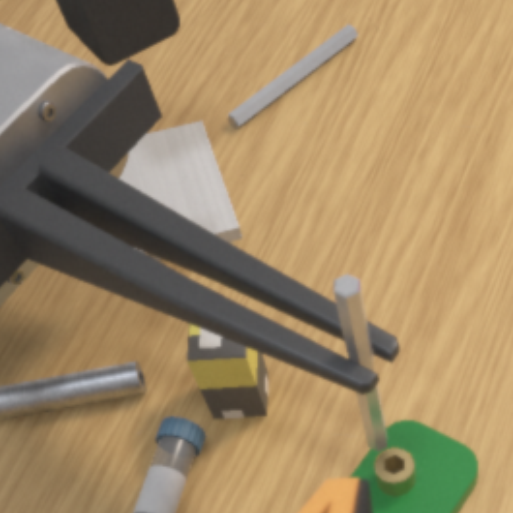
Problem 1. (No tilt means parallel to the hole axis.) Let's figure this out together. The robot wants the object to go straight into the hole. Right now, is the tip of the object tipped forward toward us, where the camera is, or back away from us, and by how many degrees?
Back away from us, 3 degrees.
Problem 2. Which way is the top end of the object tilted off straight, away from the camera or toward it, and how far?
Toward the camera, 3 degrees
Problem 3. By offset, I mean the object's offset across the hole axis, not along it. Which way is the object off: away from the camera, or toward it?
away
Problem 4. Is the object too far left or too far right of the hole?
left
